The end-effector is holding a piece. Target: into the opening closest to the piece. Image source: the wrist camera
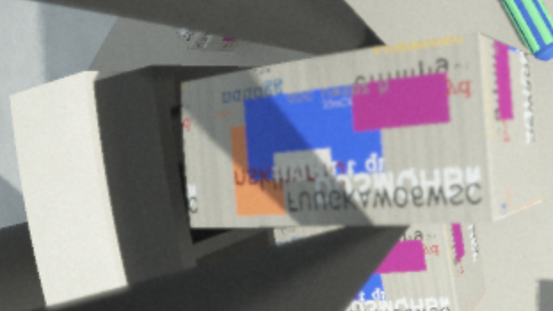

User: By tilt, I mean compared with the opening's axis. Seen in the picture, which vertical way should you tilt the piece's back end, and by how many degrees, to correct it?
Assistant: Up, 2°

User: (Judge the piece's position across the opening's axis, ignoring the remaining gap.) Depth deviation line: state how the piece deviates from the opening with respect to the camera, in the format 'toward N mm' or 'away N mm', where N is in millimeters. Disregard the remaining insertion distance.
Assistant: toward 8 mm

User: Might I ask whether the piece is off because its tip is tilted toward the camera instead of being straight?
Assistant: No

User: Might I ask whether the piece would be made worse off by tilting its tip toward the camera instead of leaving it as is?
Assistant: No

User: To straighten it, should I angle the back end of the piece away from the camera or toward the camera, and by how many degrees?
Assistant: Away from the camera, 6 degrees

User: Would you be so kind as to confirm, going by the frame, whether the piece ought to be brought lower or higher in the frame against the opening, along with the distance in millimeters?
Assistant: Lower, 3 mm

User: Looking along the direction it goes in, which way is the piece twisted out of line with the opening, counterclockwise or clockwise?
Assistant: It's twisted 5° clockwise out of line.

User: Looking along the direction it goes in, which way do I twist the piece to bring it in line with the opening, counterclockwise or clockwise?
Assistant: Twist it 5° counterclockwise.

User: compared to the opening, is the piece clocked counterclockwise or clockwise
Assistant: clockwise
